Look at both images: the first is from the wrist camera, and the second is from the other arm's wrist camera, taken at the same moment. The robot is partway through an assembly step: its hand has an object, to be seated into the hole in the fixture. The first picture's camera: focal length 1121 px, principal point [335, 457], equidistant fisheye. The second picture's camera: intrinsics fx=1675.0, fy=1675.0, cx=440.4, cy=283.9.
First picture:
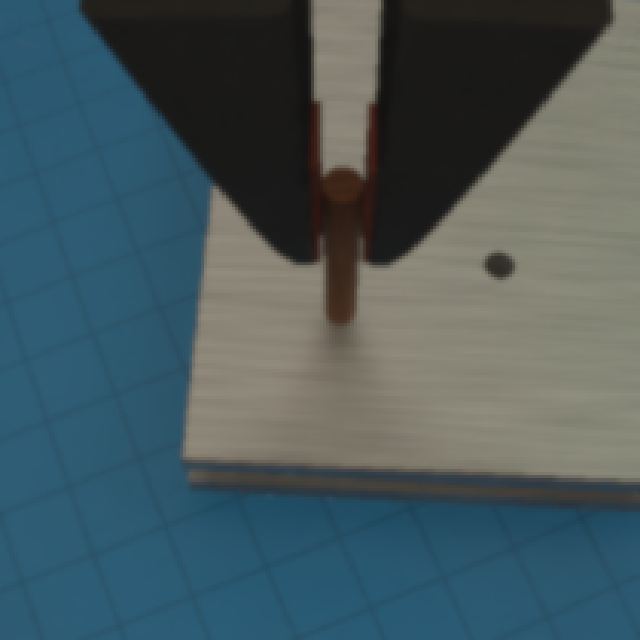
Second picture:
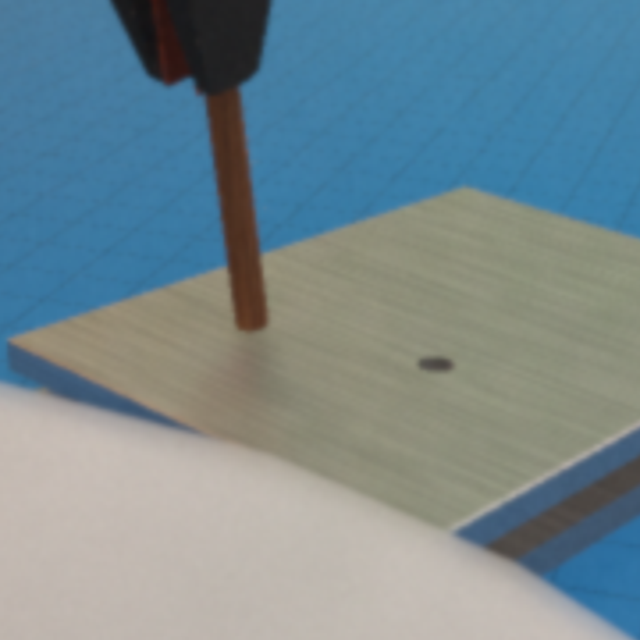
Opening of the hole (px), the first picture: [499, 265]
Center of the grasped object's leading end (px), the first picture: [340, 310]
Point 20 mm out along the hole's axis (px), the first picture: [517, 199]
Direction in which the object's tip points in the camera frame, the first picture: [0.00, 0.20, 0.98]
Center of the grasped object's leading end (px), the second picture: [252, 323]
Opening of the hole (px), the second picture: [436, 364]
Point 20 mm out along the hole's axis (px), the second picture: [442, 230]
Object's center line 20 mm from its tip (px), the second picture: [236, 198]
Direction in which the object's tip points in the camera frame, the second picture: [0.06, 0.88, 0.48]
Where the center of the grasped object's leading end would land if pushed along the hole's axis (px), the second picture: [252, 334]
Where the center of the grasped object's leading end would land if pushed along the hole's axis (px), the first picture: [340, 315]
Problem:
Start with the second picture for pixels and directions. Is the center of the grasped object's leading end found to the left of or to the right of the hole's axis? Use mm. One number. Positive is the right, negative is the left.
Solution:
-26.3
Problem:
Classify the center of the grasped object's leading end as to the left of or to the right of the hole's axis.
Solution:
Left
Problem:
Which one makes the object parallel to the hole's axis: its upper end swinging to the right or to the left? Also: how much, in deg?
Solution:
6.0 degrees right
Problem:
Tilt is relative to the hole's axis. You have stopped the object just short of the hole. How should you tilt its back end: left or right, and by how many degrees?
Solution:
Right, 6.0°
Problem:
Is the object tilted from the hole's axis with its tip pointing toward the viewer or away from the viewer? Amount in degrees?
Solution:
6.7 degrees away
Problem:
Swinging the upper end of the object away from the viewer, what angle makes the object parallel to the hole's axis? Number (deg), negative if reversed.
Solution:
+6.7
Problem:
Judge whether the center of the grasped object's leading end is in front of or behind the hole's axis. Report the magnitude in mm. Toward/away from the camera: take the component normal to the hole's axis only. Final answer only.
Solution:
9.6 mm behind
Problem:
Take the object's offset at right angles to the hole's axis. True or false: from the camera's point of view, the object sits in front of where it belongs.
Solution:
False
